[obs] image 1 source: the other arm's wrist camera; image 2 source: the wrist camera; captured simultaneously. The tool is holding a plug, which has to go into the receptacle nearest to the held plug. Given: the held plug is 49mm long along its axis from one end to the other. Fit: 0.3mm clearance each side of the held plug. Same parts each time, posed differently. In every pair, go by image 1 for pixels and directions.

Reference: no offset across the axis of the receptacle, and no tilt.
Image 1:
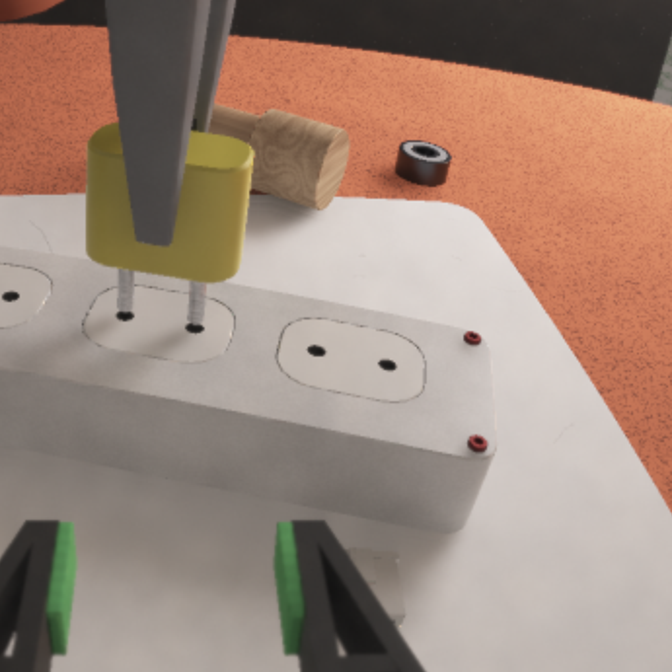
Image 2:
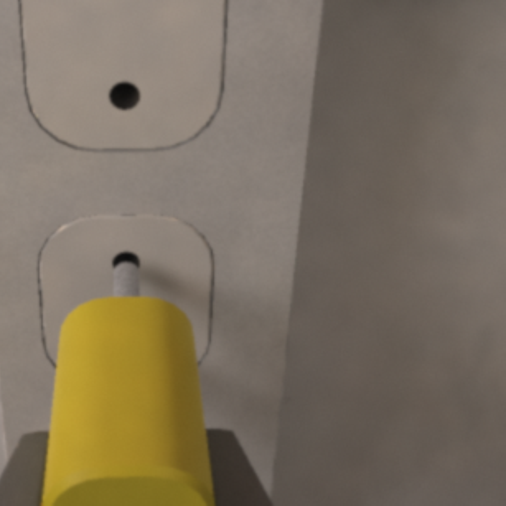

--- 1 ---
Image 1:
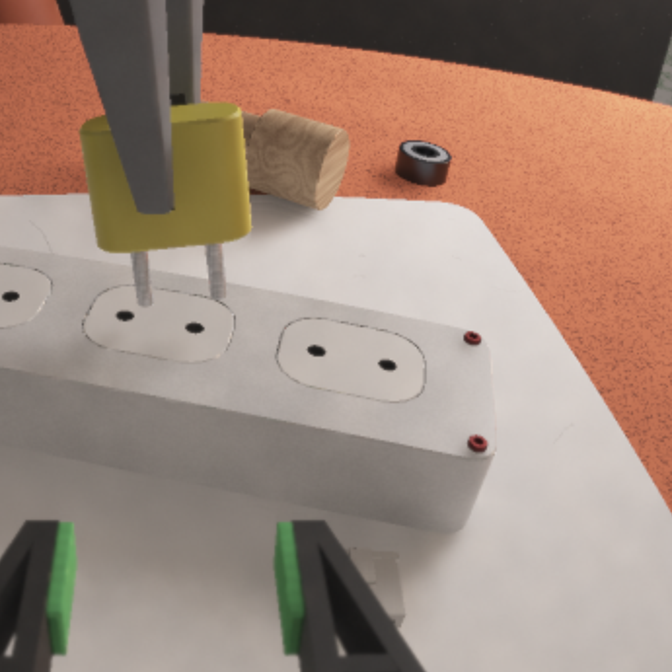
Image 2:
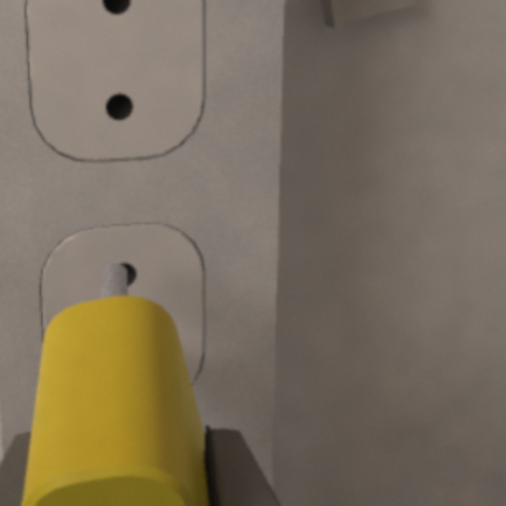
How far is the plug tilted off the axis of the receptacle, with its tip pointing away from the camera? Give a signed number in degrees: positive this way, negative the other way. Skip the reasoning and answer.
-10
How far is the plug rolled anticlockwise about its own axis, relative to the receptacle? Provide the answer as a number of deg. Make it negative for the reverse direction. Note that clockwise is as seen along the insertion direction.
13
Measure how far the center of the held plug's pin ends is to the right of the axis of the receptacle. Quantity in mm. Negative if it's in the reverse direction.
5.6
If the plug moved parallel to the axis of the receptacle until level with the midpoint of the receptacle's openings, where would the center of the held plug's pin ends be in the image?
(180, 324)

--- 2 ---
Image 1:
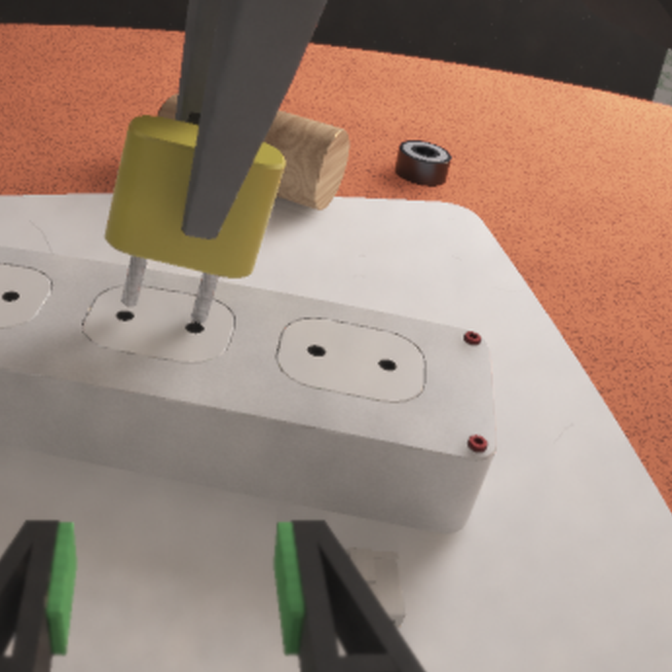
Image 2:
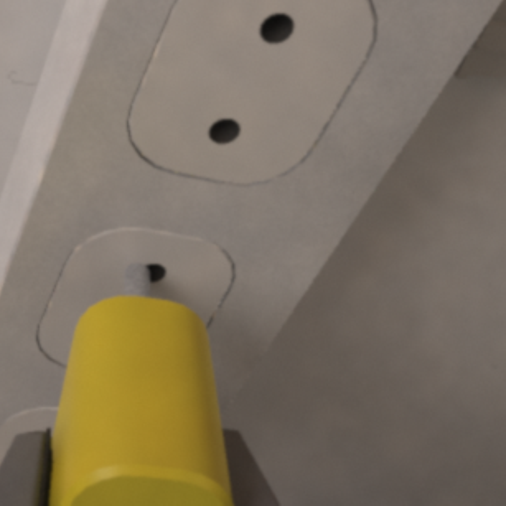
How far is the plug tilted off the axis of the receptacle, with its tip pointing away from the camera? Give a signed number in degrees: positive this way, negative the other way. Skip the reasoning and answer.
-7
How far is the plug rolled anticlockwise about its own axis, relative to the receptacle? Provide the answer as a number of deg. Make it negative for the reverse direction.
8
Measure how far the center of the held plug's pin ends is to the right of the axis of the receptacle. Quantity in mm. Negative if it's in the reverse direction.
0.9
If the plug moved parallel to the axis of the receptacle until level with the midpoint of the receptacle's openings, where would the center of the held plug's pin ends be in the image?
(163, 318)

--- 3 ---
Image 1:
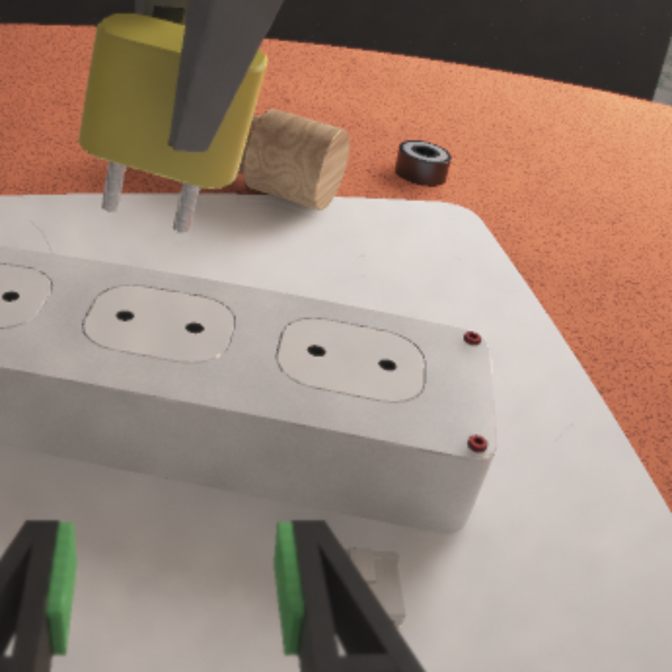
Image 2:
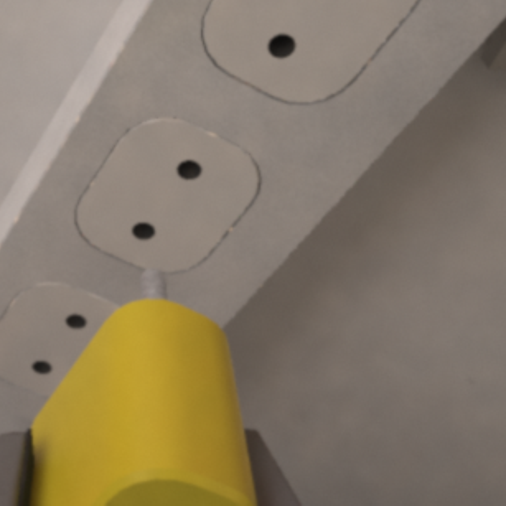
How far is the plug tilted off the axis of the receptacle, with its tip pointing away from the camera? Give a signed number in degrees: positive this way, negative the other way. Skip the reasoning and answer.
2
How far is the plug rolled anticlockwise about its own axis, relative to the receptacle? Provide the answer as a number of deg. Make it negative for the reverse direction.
-2
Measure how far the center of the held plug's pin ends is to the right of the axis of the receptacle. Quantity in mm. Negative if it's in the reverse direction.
-5.2
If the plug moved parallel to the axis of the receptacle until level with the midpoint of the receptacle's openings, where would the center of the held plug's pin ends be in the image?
(140, 309)
